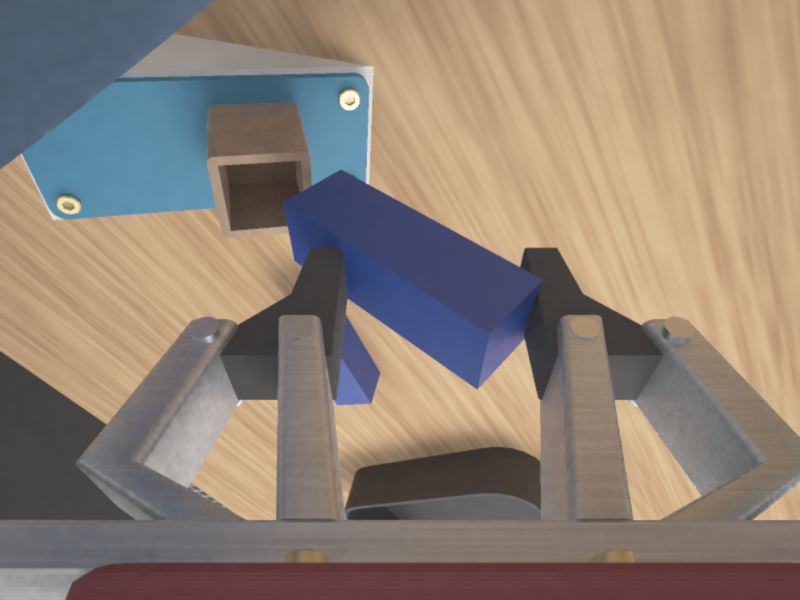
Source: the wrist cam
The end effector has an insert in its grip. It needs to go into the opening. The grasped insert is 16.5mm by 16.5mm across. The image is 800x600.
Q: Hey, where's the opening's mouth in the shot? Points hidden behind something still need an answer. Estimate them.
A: [264, 197]

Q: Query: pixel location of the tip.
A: [317, 215]

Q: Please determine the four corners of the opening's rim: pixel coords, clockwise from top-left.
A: [217, 165], [301, 160], [305, 224], [230, 231]

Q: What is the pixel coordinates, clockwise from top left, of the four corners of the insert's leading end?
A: [282, 202], [340, 169], [346, 227], [294, 261]

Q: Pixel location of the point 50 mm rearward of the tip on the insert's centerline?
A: [501, 331]

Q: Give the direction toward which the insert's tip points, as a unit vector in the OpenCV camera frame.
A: [-0.75, -0.49, 0.45]

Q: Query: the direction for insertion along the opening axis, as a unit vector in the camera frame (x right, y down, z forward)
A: [-0.24, -0.70, 0.67]

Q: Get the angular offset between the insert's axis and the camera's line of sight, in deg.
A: 50.8°

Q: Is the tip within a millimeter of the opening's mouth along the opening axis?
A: No

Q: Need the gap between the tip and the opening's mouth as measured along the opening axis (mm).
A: 10.5 mm

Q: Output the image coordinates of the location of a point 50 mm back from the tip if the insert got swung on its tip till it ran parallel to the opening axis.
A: [359, 400]

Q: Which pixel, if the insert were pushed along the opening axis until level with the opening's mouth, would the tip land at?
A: [311, 189]

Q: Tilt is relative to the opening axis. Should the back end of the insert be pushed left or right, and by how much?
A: Left, 34.2°

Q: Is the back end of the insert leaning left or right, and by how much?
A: Right, 34.2°

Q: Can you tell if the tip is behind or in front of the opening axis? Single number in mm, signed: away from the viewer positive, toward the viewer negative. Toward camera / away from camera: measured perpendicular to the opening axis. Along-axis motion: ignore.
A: -0.4

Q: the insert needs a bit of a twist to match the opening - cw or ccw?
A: cw
